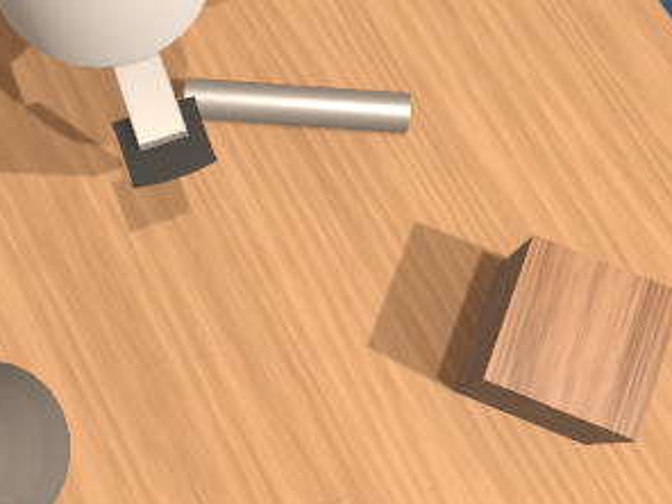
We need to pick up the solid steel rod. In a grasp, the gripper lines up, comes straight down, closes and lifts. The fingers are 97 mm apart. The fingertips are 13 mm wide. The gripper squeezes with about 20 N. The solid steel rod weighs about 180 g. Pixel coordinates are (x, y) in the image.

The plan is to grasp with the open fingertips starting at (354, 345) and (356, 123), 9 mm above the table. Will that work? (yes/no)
no
